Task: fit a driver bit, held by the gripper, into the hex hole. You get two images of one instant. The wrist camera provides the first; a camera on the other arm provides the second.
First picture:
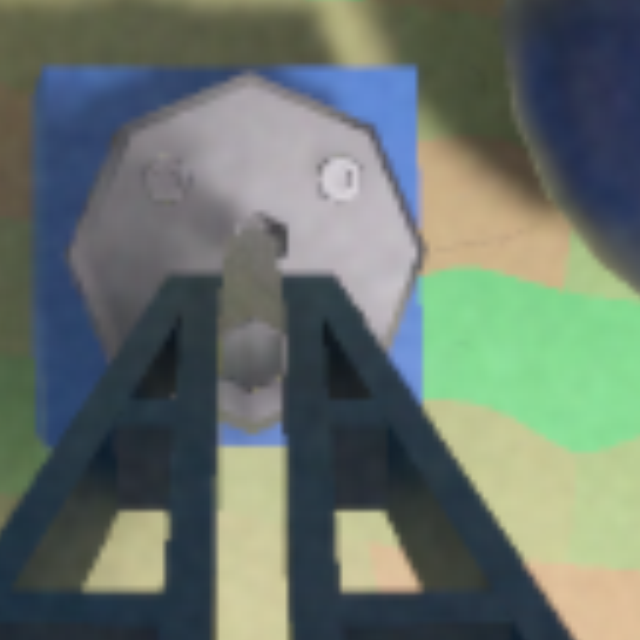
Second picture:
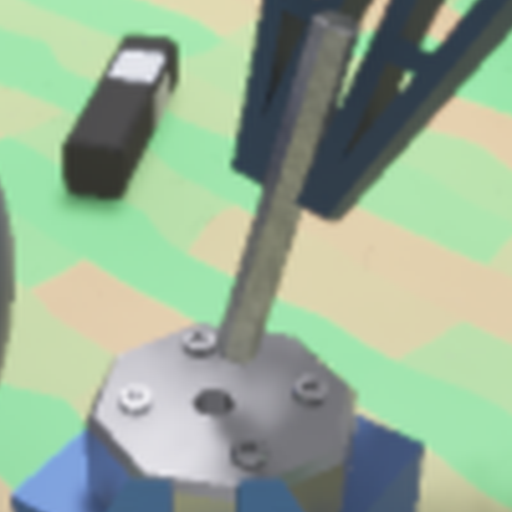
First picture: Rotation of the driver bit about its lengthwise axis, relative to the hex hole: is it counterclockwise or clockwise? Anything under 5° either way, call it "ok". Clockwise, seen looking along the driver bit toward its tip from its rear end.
ok
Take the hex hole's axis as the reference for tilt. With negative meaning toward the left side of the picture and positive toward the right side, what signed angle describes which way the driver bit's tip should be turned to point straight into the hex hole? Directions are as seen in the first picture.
-9°
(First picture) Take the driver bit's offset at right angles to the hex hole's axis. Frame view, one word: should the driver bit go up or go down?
up
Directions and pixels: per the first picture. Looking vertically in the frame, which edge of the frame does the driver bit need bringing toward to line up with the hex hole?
The top edge
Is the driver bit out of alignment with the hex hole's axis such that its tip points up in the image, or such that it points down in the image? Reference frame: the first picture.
Up
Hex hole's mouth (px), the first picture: (260, 240)
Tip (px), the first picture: (251, 252)
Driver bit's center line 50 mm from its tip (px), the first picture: (251, 350)
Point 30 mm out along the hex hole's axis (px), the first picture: (311, 229)
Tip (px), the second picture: (234, 353)
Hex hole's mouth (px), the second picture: (212, 402)
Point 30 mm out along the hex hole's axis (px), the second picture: (214, 234)
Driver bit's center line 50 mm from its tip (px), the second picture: (333, 38)
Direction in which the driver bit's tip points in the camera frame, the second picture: [-0.24, 0.81, 0.53]
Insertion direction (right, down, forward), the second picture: [0.00, 0.80, 0.60]
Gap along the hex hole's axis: 9.4 mm
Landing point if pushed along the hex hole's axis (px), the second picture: (233, 403)
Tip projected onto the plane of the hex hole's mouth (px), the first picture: (238, 255)
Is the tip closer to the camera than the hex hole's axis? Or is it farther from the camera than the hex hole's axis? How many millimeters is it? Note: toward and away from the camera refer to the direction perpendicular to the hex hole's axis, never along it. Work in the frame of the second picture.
Closer, 0.1 mm
